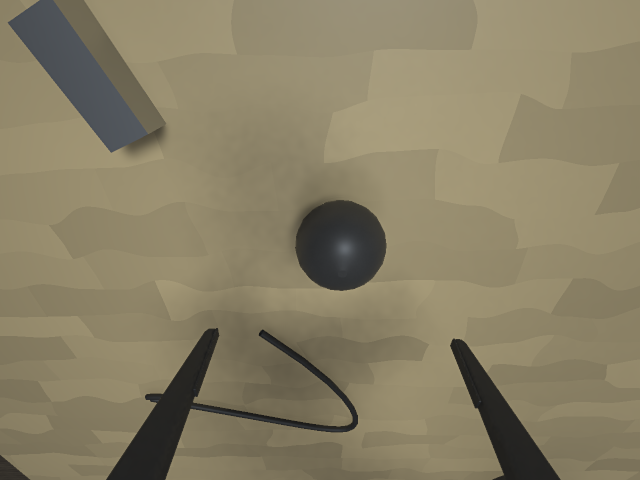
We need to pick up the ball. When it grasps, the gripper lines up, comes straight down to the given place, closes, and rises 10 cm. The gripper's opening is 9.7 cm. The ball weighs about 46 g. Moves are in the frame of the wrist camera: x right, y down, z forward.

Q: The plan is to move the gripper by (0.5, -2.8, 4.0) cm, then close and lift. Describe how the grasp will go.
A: It slips out of the fingers as they lift.

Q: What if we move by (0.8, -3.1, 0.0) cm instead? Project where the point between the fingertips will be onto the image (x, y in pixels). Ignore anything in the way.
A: (354, 261)

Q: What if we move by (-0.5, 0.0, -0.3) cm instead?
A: (322, 338)
